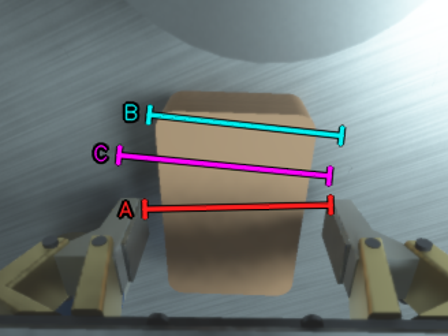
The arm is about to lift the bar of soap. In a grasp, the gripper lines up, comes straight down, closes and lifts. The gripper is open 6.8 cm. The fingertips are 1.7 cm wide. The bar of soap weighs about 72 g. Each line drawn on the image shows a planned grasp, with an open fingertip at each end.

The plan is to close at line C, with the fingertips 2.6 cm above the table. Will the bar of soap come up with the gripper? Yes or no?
No
